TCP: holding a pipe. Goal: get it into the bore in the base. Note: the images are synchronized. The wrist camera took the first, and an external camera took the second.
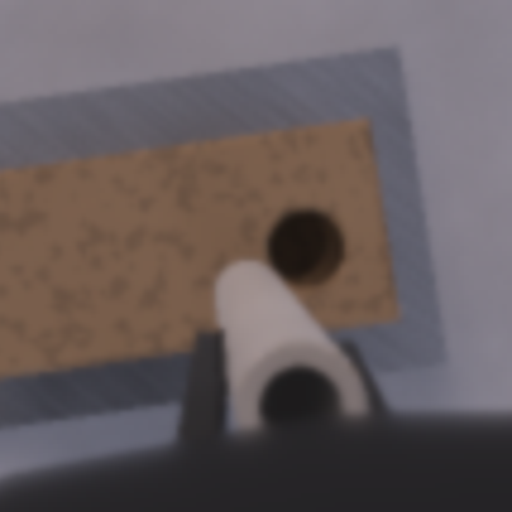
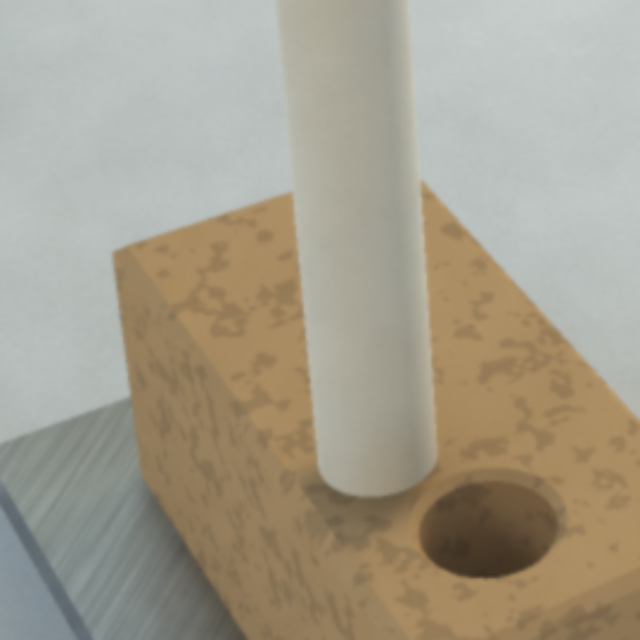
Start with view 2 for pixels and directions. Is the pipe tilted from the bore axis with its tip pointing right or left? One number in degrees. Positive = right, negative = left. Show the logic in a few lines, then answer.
Tip at (378, 457)
30 mm back along its center line: (358, 206)
If it were straight, that would be at (362, 214)
The difference has a component of 4.1 px left
At about 11.1 px/mm, that's 4.1 / 11.1 = 0.4 mm
Its rear end leans asin(0.4 / 30) = 1° that way, so its tip points right
=> 1

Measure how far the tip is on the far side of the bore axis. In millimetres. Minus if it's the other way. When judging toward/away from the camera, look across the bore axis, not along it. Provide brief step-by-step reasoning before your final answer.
Tip at (378, 457), bore at (488, 521)
Gap along the axis ≈ 2.5 mm
Pushed straight in, it lands at (379, 476)
Its miss has a component of 54.7 px farther from the camera
Scale that way ≈ 7.07 px/mm
Offset = 54.7 / 7.07 = 7.7 mm
=> 7.7

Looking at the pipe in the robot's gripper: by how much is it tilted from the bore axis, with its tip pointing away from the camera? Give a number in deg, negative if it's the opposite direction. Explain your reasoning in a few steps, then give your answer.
If it were straight, the pipe would be seen about 48° from end-on
It's seen about 50° from end-on
Its rear end leans 50 - 48 = 2° farther from the camera, so its tip points closer to the camera
=> -2
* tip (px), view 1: (248, 294)
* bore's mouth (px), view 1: (306, 248)
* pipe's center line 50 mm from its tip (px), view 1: (263, 326)
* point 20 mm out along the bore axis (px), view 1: (323, 255)
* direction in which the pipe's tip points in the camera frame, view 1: [0.05, 0.07, 1.00]
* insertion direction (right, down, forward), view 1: [0.01, 0.07, 1.00]
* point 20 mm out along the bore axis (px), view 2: (483, 363)
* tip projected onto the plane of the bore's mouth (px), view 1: (247, 293)
